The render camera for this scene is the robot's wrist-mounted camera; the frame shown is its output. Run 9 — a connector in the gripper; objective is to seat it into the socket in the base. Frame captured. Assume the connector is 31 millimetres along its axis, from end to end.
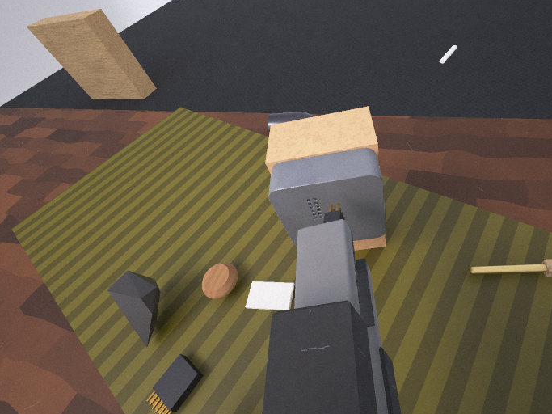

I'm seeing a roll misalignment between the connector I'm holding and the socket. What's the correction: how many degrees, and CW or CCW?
8° CW

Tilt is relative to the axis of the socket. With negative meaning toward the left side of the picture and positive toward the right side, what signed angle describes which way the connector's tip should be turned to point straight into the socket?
-7°

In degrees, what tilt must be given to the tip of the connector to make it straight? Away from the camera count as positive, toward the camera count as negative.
-8°

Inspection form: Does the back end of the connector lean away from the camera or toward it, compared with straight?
The back end leans 8° toward the camera.

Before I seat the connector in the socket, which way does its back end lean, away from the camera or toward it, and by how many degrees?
Toward the camera, by 8 degrees.

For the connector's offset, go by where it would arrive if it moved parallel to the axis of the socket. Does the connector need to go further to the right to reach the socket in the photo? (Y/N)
N

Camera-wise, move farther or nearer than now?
Farther

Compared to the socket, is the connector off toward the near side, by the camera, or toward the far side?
Toward the near side, 6.9 mm.

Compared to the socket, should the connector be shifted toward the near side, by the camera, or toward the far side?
Toward the far side, 6.9 mm.
